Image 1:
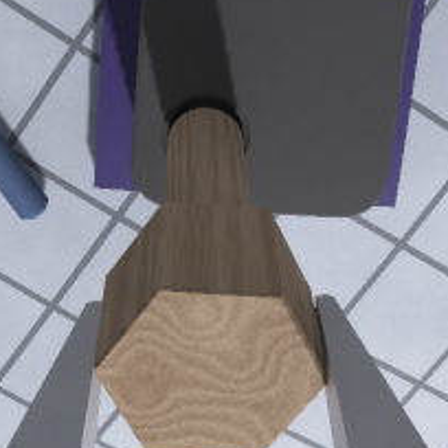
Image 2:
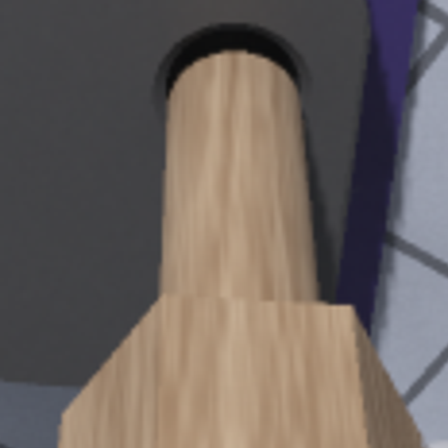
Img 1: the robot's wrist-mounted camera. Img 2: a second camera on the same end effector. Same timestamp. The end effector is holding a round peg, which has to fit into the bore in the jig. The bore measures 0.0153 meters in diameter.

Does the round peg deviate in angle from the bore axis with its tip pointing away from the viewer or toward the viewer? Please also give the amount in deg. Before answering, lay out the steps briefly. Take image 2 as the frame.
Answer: If it were straight, the round peg would be seen about 28° from end-on
It's seen about 28° from end-on
Its back end leans 28 - 28 = 0°
Final answer: 0°
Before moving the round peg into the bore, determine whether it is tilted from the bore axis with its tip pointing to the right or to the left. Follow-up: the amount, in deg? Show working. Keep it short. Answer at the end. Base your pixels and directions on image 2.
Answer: Tip at (234, 106)
50 mm back along its center line: (241, 374)
If it were straight, that would be at (241, 373)
The difference has a component of 0.0 px to the left
At about 11.41 px/mm, that's 0.0 / 11.41 = 0.0 mm
Its back end leans asin(0.0 / 50) = 0° that way
Final answer: 0°
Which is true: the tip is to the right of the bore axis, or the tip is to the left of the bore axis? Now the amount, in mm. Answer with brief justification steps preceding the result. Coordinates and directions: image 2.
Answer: Tip at (234, 106), bore at (233, 95)
Gap along the axis ≈ 2.6 mm
Pushed straight in, it lands at (233, 95)
Its miss has a component of 0.6 px to the right
Scale that way ≈ 8.86 px/mm
Offset = 0.6 / 8.86 = 0.1 mm
Final answer: Right, 0.1 mm
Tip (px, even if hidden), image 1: (205, 140)
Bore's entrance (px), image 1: (205, 135)
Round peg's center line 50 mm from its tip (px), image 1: (208, 260)
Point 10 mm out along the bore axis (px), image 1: (205, 154)
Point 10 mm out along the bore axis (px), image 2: (234, 138)
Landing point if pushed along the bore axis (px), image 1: (205, 135)
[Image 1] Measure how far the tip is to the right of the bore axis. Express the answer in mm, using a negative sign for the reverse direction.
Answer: -0.1
